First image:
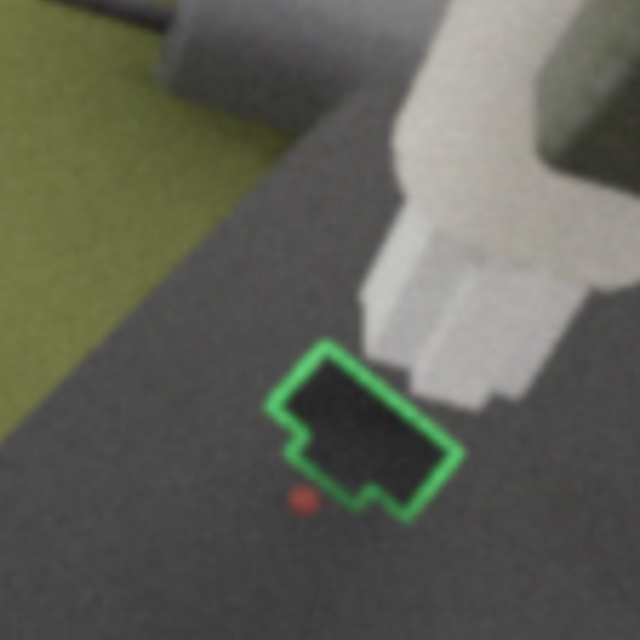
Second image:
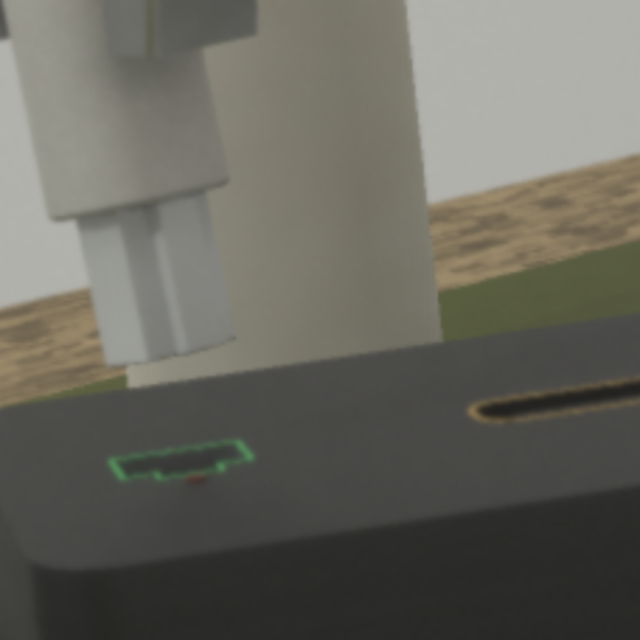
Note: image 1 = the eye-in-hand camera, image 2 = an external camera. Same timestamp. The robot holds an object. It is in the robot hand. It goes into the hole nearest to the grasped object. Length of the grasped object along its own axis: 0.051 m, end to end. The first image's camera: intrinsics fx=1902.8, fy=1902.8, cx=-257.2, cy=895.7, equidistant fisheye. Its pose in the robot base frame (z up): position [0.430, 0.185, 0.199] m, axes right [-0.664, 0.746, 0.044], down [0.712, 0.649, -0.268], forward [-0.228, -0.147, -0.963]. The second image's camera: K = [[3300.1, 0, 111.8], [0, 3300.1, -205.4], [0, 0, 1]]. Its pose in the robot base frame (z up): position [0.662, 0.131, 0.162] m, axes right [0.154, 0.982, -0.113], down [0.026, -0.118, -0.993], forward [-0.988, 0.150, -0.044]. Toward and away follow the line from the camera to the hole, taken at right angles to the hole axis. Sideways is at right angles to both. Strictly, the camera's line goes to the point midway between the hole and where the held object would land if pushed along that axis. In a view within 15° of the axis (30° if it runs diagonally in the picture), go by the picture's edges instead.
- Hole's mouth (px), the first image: [365, 429]
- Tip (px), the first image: [440, 345]
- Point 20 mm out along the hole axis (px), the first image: [464, 283]
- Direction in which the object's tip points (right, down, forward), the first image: [-0.09, 0.42, 0.90]
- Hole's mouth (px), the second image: [180, 460]
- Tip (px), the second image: [172, 353]
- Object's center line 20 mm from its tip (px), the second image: [130, 154]
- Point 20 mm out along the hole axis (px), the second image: [157, 258]
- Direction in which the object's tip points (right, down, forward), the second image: [0.21, 0.97, -0.10]
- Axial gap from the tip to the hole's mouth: 9.9 mm
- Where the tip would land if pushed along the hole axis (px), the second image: [183, 452]
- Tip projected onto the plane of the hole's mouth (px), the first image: [393, 413]
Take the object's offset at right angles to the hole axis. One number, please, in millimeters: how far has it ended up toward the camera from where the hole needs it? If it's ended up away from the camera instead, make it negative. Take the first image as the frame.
-2.8 mm
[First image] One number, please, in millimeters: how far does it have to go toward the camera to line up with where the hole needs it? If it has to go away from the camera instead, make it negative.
+2.8 mm
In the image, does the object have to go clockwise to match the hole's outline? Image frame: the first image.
Yes.
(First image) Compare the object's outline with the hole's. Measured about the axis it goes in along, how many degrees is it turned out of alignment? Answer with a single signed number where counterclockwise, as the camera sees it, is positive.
+31 degrees
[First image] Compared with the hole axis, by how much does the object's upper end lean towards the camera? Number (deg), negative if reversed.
-9
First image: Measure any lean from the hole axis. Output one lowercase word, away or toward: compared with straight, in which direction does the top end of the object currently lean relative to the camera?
away
